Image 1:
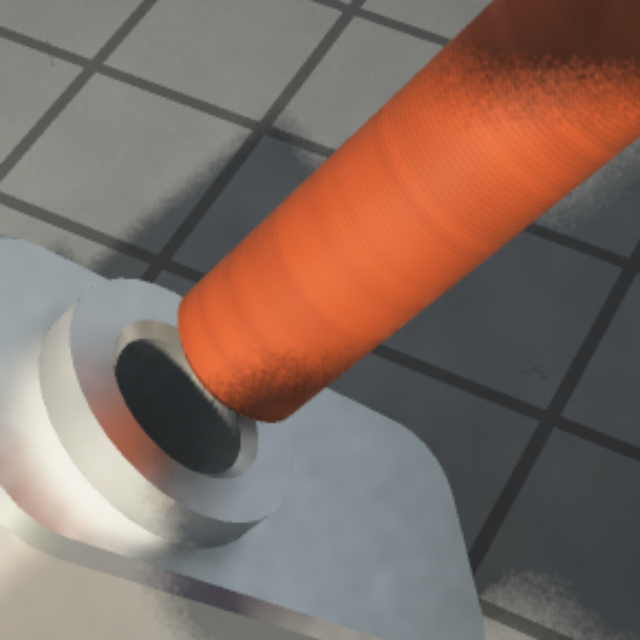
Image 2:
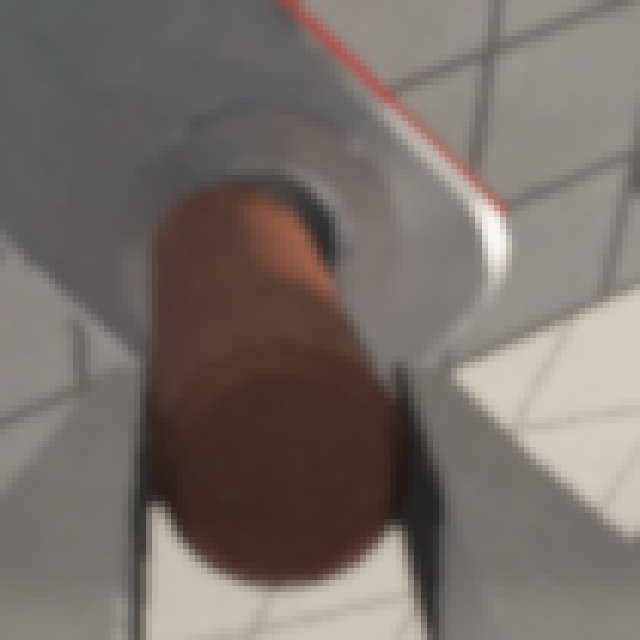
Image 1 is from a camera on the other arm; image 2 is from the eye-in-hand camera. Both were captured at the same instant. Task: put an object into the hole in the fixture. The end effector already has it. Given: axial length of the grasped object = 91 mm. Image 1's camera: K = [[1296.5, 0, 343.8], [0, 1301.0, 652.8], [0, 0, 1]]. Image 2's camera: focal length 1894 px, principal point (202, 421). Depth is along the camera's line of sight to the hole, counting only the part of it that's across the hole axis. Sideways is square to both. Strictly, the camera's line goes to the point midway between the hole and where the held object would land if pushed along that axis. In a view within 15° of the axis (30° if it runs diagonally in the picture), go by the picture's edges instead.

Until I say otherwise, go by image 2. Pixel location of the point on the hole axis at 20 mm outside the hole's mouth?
(266, 281)
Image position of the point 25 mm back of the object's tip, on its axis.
(239, 301)
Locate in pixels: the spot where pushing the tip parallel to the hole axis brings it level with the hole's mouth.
(227, 254)
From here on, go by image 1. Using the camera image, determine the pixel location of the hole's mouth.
(188, 398)
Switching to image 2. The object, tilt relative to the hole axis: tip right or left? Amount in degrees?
1.7° left
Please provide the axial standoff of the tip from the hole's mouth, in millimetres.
5.3
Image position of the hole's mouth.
(261, 251)
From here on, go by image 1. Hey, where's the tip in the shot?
(230, 363)
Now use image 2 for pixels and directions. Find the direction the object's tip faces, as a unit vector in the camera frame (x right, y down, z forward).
[-0.03, -0.25, 0.97]
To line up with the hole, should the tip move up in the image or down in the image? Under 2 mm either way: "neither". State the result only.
neither
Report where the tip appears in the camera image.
(228, 261)
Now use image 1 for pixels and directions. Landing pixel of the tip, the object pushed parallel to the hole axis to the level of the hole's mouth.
(202, 387)
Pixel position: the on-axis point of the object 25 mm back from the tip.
(373, 238)
